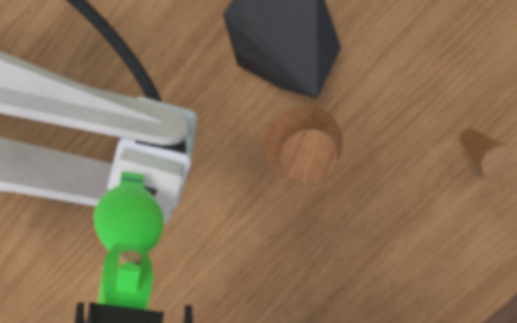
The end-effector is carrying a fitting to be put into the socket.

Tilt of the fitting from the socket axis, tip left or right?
left

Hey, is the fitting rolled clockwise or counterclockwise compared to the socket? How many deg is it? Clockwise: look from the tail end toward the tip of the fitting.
counterclockwise, 5°

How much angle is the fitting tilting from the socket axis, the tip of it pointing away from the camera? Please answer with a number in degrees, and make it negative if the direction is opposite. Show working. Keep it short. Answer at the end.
Tip at (131, 178)
50 mm back along its center line: (125, 278)
If it were straight, that would be at (96, 298)
The difference has a component of 24.6 px towards the camera
At about 3.79 px/mm, that's 24.6 / 3.79 = 6.5 mm
Its tail end leans asin(6.5 / 50) = 7° that way, so its tip points away from the camera
Answer: 7

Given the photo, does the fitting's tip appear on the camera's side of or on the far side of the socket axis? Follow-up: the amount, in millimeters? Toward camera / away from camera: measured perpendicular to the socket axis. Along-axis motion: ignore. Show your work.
Tip at (131, 178), socket at (143, 193)
Gap along the axis ≈ 5.0 mm
Pushed straight in, it lands at (134, 169)
Its miss has a component of 20.0 px towards the camera
Scale that way ≈ 3.11 px/mm
Offset = 20.0 / 3.11 = 6.4 mm
Answer: camera's side, 6.4 mm

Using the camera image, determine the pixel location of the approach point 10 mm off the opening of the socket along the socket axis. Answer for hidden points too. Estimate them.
(138, 212)

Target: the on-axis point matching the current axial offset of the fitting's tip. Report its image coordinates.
(141, 202)

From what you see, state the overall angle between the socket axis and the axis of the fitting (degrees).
9°
